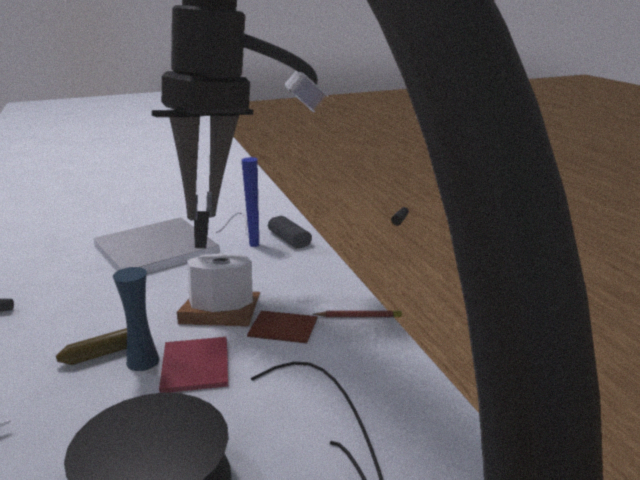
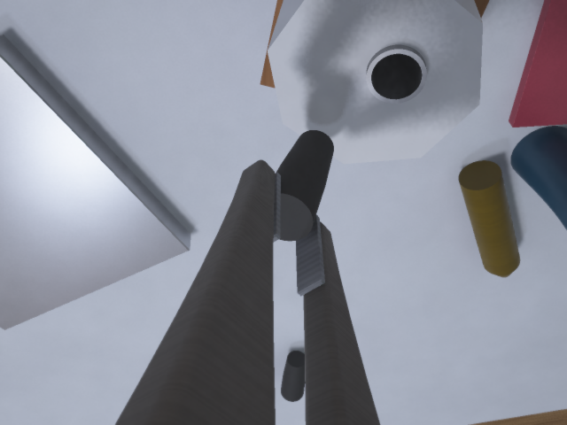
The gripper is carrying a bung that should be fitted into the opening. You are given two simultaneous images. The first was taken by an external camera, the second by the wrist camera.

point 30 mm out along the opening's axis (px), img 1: (220, 233)
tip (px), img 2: (315, 147)

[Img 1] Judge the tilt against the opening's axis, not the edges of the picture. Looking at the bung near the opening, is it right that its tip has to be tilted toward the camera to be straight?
No

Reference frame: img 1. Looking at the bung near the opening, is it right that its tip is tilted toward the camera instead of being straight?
Yes
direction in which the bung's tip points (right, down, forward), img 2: [0.26, -0.58, 0.78]
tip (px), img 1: (200, 247)
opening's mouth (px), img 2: (396, 77)
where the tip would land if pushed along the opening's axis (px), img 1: (200, 254)
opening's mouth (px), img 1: (221, 259)
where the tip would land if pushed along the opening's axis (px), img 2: (317, 134)
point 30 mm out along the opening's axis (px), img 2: (400, 126)

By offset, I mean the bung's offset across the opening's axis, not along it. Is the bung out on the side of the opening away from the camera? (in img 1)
Yes

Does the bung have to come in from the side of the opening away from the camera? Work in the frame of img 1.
Yes
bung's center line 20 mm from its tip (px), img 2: (301, 177)

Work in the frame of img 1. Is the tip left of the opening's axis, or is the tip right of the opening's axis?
left

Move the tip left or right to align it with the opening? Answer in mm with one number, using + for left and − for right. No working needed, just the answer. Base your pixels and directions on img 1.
-22.5

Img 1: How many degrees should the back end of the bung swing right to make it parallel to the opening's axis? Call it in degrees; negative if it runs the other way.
-4.3
